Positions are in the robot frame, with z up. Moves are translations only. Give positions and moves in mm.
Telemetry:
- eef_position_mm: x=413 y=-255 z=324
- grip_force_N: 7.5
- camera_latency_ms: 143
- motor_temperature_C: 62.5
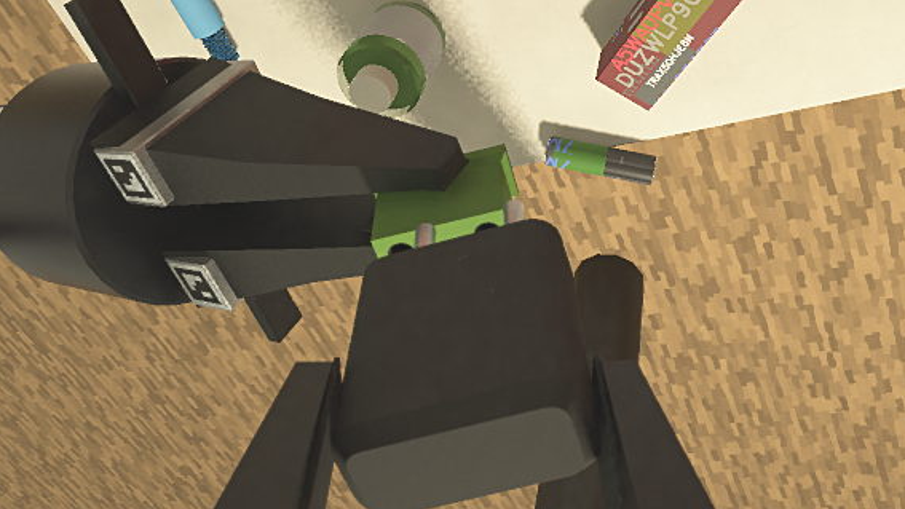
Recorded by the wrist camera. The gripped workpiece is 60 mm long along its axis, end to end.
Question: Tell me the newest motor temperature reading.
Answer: 62.5 C
